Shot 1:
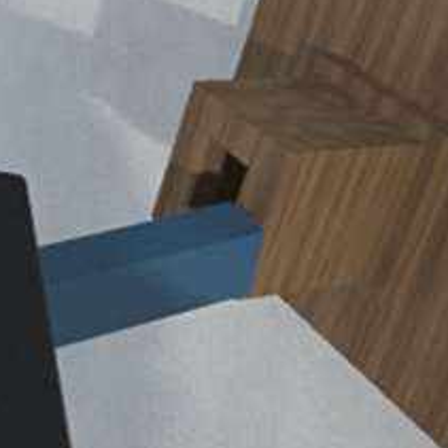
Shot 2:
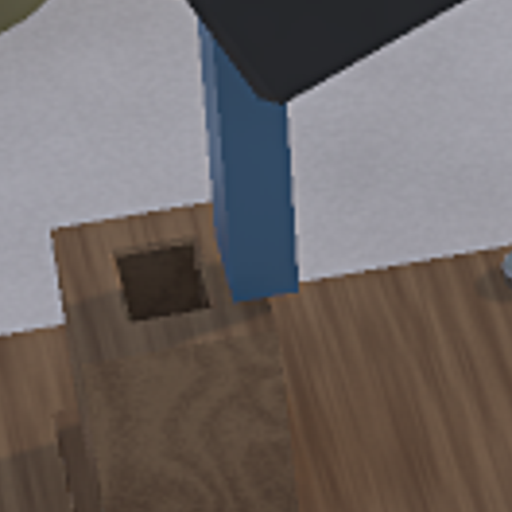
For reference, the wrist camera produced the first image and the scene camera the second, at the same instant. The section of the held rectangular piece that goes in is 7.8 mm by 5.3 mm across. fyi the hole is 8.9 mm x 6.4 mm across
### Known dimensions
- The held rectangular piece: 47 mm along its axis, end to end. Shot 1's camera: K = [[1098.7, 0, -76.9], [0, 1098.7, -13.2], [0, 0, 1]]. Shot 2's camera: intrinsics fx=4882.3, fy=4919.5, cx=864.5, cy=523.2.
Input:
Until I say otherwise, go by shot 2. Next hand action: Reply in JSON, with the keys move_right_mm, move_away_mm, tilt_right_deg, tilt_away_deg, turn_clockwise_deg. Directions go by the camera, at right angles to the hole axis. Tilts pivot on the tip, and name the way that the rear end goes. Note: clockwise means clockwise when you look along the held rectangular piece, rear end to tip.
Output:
{"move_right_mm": -7.6, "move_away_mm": 1.7, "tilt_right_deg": -2, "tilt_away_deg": 6, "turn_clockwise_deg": 1}
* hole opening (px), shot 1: (213, 187)
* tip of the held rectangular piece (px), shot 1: (240, 247)
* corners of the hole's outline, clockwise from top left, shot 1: (207, 137), (245, 168), (220, 239), (184, 205)
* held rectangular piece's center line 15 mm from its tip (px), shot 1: (119, 278)
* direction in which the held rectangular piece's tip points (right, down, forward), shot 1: [0.90, -0.10, 0.43]
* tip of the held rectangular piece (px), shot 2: (257, 263)
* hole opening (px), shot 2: (162, 278)
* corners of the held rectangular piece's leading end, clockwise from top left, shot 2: (215, 236), (280, 225), (299, 291), (233, 302)
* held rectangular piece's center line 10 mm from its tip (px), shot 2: (250, 170)
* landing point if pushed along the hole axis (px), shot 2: (259, 279)
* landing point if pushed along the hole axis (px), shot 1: (252, 246)

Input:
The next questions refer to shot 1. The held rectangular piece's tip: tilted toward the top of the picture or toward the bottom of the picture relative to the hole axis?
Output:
up

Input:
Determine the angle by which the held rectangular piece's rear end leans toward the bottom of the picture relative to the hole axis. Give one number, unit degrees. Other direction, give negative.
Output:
6.0
